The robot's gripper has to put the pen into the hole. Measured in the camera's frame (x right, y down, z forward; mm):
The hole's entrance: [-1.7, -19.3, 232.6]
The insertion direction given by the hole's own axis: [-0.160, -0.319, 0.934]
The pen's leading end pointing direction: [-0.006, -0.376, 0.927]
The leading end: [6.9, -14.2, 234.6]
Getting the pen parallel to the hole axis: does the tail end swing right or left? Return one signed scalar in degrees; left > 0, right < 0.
-9
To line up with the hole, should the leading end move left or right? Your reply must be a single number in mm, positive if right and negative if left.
-8.5
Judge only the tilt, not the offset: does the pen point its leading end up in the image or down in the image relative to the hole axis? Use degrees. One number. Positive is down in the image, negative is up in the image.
-3
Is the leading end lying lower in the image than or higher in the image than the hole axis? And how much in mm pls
lower, 5.5 mm
